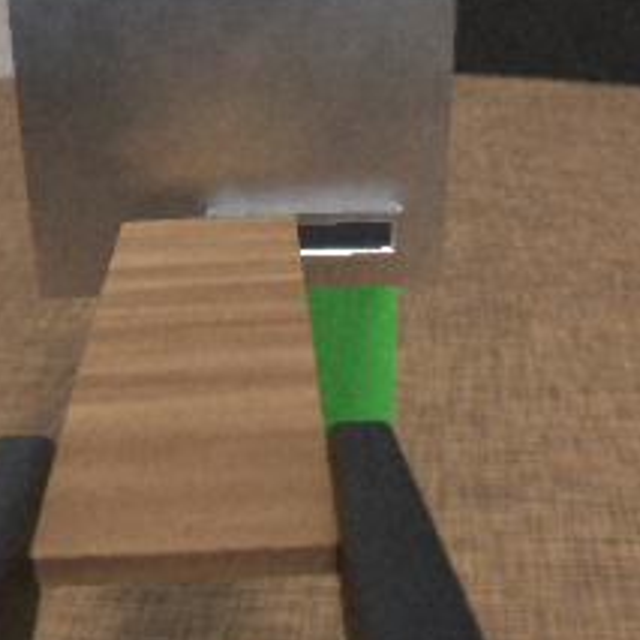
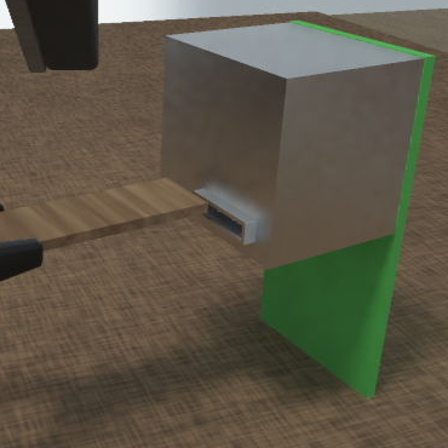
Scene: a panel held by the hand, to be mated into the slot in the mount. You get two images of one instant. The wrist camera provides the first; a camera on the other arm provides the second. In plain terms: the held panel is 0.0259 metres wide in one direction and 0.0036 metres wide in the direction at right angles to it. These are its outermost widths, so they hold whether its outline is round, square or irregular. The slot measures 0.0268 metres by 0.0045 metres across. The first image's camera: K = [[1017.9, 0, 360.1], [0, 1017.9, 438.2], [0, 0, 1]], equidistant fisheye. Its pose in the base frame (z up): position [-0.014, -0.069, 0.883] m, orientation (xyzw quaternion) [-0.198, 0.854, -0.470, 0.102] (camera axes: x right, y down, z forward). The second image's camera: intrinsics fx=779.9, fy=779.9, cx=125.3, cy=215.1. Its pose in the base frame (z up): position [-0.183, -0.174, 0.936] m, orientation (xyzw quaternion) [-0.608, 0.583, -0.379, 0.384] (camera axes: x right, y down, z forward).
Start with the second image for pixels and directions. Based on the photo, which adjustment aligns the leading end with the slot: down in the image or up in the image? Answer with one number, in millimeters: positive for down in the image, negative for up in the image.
9.9
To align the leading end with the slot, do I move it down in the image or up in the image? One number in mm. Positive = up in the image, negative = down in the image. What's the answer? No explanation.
-9.9
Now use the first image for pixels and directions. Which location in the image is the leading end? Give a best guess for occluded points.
(209, 228)
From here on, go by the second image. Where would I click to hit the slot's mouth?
(216, 217)
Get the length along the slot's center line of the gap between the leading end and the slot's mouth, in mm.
2.6 mm
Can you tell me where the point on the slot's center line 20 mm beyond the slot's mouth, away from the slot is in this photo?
(166, 228)
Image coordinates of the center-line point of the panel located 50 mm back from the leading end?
(56, 223)
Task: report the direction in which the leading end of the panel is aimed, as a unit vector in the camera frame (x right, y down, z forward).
[0.87, -0.20, 0.45]
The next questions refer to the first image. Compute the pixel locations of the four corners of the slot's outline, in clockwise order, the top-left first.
(217, 228), (392, 222), (391, 249), (219, 255)
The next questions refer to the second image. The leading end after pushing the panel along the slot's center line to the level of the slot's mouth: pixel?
(193, 193)
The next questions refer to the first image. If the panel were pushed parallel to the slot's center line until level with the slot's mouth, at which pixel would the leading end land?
(210, 222)
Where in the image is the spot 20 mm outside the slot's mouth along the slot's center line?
(312, 291)
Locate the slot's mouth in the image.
(305, 238)
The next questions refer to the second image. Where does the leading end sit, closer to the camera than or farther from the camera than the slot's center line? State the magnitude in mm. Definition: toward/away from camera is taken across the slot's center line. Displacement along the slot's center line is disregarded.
Farther, 11.2 mm
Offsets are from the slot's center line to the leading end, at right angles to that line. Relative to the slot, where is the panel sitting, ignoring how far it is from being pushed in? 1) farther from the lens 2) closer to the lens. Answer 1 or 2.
1
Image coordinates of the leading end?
(186, 194)
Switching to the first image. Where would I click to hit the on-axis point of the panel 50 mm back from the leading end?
(195, 393)
